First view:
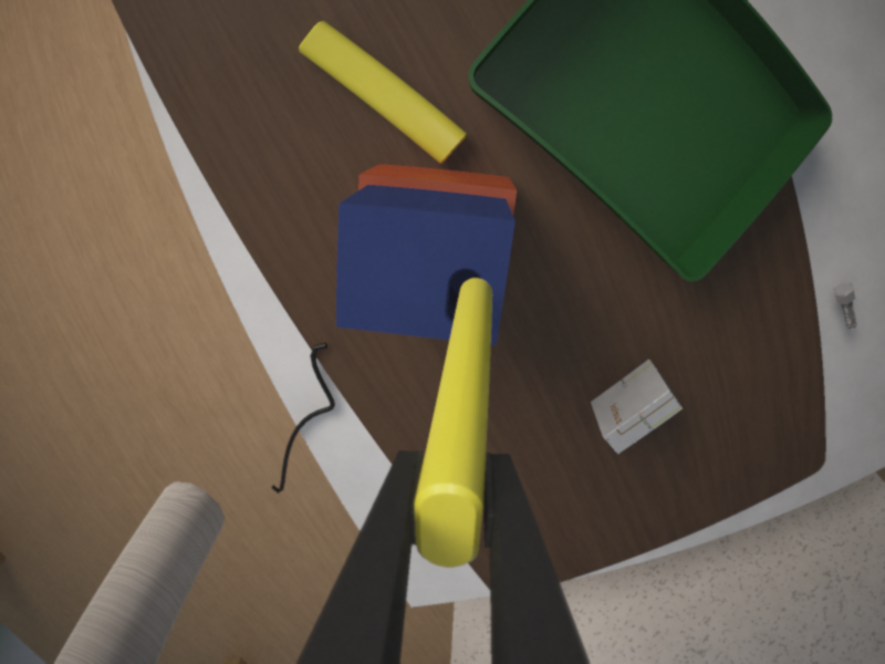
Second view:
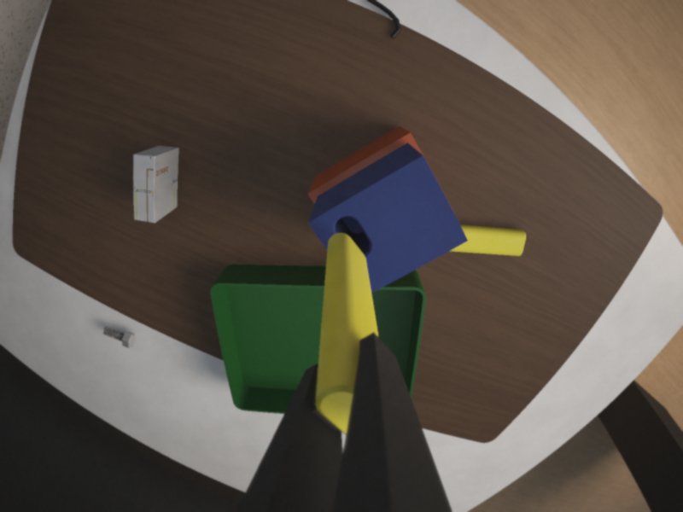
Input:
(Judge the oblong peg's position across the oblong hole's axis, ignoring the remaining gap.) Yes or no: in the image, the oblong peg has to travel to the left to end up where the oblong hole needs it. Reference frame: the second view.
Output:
No
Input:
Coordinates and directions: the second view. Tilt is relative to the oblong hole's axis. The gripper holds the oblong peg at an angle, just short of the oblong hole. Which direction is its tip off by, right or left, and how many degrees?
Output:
Left, 2 degrees
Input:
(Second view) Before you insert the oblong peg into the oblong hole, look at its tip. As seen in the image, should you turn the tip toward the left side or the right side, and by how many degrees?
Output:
The right side, 2 degrees
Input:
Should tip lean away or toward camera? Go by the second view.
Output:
toward
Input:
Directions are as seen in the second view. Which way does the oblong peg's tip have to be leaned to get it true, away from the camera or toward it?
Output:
Toward
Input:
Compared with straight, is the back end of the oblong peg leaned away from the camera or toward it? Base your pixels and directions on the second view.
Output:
Toward the camera
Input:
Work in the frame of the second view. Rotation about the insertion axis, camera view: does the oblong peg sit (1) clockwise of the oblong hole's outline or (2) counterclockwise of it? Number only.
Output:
2
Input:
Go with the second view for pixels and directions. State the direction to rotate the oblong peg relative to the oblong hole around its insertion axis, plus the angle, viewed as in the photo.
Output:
clockwise, 5°
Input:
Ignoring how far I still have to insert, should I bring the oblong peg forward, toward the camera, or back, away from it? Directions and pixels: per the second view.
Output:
I should bring it forward.
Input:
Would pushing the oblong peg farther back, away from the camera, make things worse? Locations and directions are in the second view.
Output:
Yes
